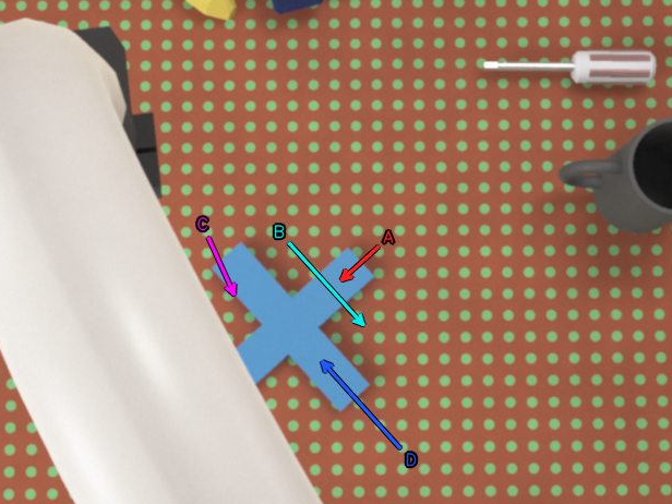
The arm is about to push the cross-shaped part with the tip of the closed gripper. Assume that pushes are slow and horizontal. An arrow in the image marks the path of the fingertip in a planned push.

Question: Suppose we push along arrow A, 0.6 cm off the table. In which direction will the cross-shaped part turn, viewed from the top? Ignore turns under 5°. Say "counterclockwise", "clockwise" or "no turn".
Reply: no turn
